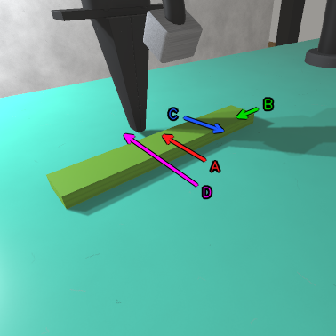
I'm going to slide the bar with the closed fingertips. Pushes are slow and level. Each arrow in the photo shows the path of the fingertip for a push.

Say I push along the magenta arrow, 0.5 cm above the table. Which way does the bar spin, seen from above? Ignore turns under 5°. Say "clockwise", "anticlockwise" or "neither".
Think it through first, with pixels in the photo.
The push goes from (196, 184) to (125, 135).
In the photo, it goes mostly left.
The center of mass is at (169, 144).
The push's line passes below the center of mass.
Pushing left, below the center of mass, turns it clockwise.
Answer: clockwise
